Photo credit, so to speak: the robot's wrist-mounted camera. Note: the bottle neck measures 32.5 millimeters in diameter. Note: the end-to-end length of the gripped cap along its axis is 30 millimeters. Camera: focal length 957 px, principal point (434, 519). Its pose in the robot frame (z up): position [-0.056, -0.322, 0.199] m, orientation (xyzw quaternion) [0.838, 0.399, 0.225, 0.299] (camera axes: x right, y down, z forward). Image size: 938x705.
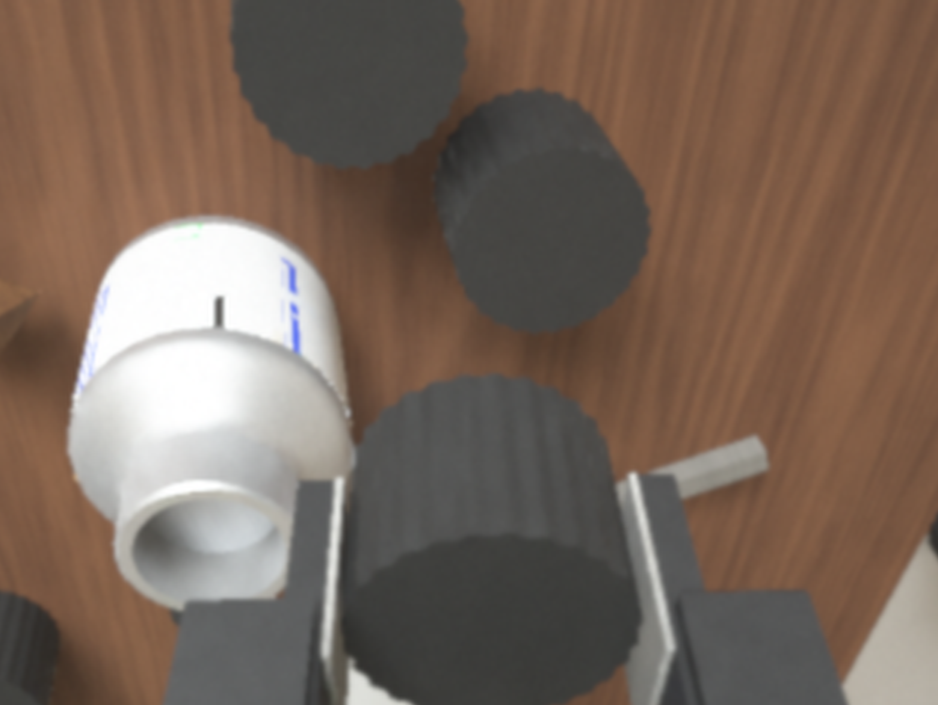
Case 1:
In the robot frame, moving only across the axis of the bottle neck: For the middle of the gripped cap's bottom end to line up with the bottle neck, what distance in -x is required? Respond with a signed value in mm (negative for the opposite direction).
6
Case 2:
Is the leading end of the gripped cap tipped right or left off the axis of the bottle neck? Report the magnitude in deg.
right, 7.3 degrees
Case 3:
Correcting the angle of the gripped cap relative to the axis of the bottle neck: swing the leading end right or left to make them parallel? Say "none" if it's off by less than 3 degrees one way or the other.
left
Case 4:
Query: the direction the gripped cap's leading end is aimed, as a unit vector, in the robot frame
[0.04, 0.13, -0.99]
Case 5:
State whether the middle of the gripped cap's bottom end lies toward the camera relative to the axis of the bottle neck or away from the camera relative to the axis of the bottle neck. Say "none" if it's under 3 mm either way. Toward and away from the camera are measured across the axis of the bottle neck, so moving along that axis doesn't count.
toward
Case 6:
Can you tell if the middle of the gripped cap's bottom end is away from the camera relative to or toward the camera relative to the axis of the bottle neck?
toward
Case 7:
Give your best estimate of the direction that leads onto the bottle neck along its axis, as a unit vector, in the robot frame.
[0.00, 0.00, -1.00]
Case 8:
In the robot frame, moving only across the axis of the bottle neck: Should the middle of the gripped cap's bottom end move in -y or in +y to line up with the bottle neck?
-y
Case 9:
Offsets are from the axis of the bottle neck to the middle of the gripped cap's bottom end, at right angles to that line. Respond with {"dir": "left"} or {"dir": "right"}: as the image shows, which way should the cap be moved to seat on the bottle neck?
{"dir": "left"}
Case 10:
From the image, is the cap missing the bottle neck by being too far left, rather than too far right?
No
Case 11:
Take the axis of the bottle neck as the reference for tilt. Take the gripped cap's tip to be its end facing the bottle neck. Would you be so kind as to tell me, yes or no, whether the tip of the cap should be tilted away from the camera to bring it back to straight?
Yes
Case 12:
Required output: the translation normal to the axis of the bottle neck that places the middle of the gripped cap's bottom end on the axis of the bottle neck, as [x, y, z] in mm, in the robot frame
[-6.2, -51.4, 0.0]
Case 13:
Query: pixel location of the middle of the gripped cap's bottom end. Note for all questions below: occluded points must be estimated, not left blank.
(480, 476)
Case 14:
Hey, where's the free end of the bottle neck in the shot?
(210, 554)
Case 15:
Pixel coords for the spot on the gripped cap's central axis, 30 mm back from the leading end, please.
(491, 633)
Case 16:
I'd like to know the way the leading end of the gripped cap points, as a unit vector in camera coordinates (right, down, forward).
[-0.01, -0.72, 0.70]
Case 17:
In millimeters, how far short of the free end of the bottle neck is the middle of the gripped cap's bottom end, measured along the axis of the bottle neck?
14 mm
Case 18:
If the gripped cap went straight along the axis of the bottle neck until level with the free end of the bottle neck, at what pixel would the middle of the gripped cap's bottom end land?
(465, 419)
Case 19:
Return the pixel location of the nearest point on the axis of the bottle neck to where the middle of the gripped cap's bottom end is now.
(207, 616)
